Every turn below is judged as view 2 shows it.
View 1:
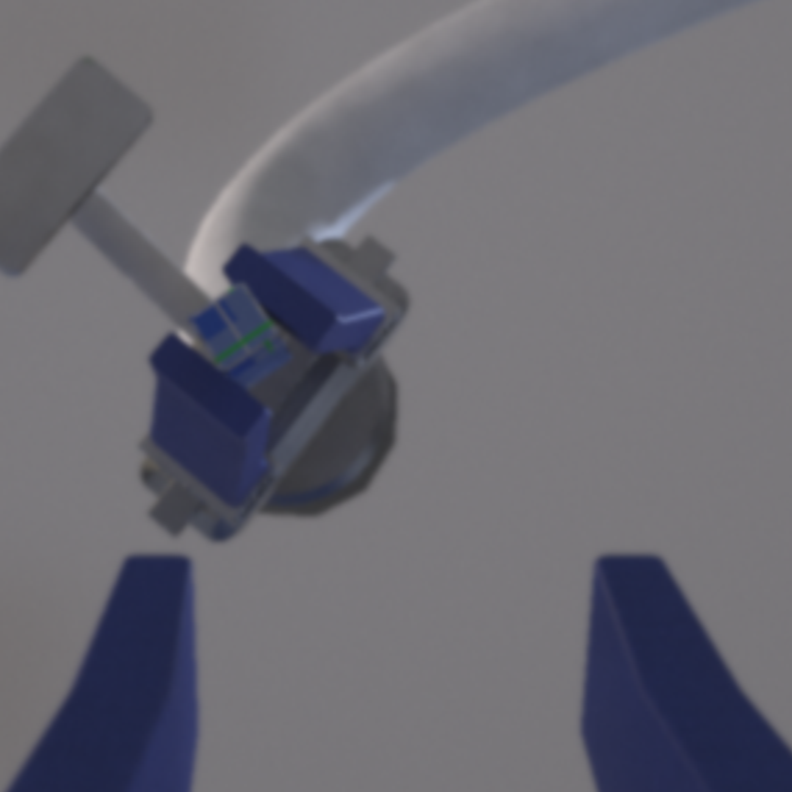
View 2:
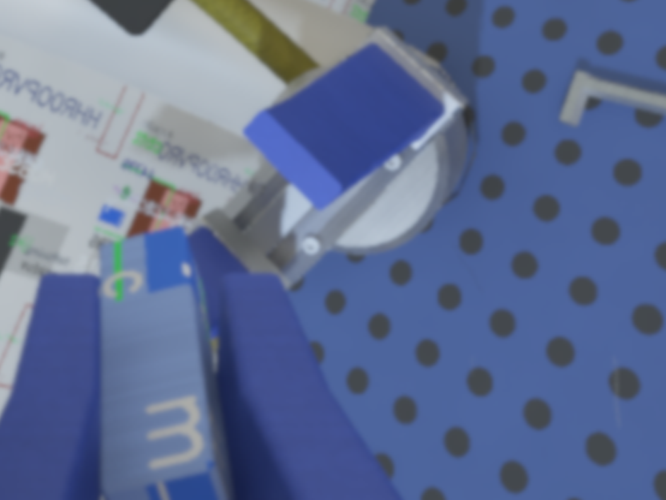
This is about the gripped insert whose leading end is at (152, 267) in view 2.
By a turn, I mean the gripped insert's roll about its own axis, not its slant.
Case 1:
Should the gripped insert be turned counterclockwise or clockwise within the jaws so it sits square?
Clockwise
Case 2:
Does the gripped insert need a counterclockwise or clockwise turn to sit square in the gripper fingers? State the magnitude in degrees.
Clockwise, 17 degrees
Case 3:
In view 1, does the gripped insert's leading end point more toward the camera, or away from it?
Toward
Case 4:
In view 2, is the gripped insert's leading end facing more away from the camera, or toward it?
Away
